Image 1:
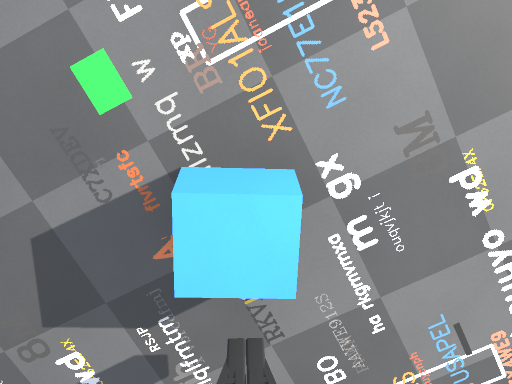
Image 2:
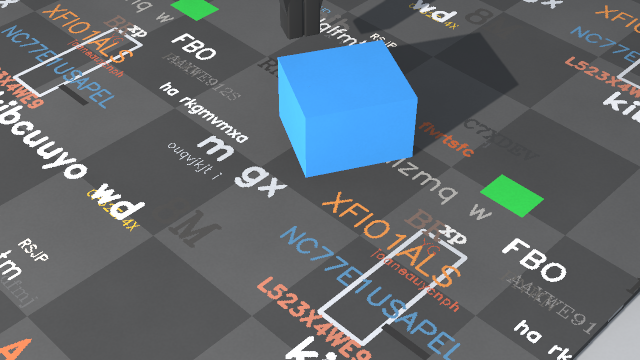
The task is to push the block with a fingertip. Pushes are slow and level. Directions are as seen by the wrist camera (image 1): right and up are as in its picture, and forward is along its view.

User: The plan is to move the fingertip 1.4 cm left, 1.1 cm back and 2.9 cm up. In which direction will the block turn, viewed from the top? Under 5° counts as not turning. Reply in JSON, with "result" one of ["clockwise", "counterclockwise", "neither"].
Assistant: {"result": "clockwise"}

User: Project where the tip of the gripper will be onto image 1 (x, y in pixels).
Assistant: (200, 269)

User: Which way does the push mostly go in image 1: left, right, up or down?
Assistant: up

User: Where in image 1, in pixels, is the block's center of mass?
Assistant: (236, 230)
